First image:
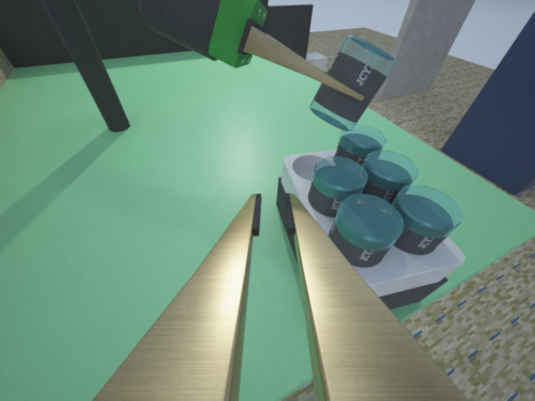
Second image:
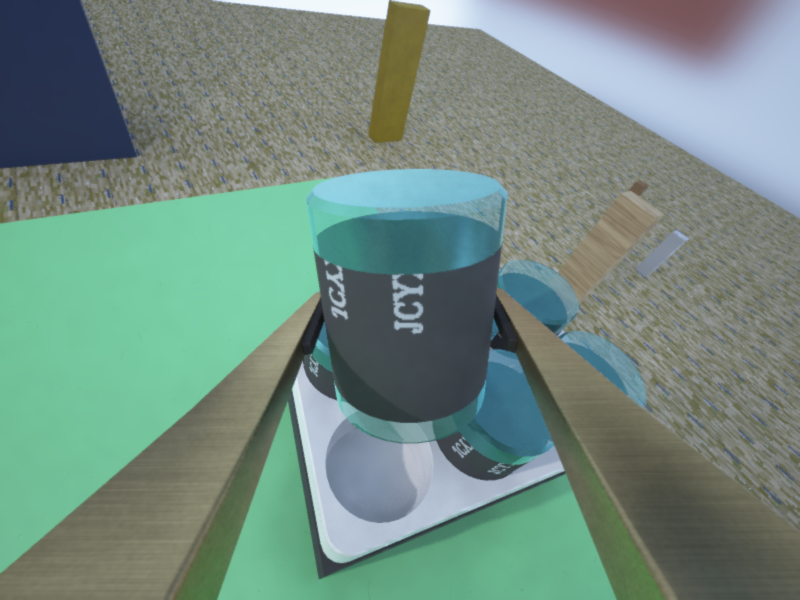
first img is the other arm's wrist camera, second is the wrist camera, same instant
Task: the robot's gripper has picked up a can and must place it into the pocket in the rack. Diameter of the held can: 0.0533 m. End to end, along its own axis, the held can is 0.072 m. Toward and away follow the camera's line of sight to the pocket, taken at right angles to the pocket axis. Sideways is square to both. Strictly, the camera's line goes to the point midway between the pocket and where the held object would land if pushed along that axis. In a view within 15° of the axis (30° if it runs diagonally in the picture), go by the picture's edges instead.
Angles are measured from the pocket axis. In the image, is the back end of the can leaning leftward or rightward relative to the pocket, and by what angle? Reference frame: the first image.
Rightward, 18°
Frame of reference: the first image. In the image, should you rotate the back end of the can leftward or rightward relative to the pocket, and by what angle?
Leftward, 18°
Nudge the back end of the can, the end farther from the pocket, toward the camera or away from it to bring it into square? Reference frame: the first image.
Toward the camera
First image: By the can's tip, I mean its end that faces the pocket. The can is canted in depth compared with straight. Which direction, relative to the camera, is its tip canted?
Toward the camera
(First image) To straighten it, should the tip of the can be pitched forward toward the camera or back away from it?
The tip should be pitched back away from the camera.
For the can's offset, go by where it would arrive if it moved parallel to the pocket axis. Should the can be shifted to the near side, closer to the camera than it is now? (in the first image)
Yes
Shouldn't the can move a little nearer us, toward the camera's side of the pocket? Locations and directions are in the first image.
Yes
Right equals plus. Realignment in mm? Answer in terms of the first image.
-6.6 mm
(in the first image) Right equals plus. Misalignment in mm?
6.6 mm
